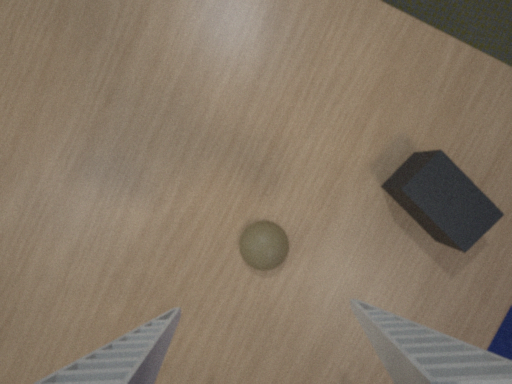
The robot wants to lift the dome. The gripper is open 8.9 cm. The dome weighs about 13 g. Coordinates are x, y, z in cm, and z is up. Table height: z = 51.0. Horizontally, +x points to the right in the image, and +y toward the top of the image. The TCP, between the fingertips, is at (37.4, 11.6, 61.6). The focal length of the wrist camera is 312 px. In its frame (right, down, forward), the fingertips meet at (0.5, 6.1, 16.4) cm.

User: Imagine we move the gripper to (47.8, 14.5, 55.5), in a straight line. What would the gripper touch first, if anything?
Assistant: Nothing
